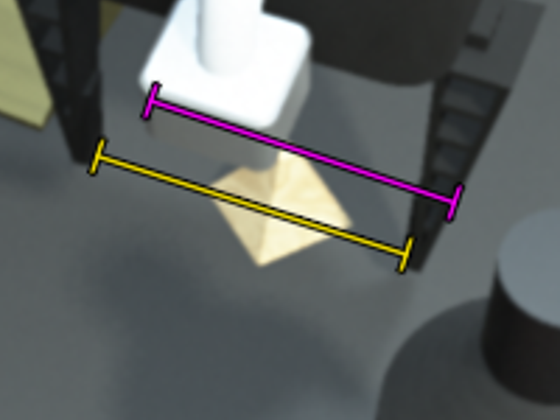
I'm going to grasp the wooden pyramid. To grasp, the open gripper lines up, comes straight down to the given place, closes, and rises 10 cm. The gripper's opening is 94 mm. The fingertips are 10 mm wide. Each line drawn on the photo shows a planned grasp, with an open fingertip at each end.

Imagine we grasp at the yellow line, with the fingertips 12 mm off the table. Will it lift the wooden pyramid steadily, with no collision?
No
